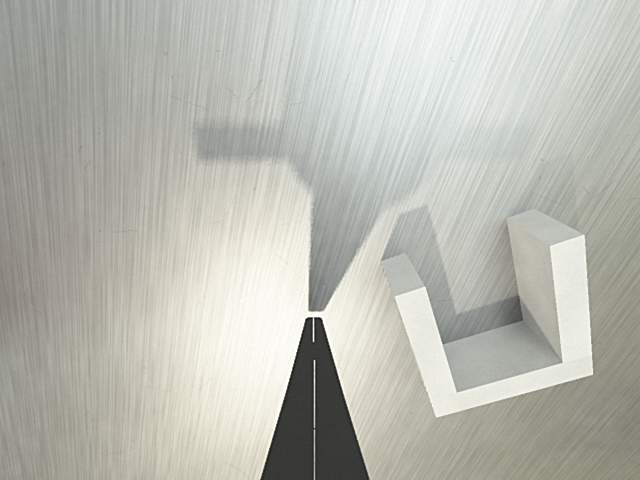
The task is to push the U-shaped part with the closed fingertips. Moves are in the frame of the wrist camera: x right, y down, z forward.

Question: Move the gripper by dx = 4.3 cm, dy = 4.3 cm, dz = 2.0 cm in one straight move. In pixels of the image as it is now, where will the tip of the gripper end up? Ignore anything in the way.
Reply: (382, 382)

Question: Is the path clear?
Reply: Yes
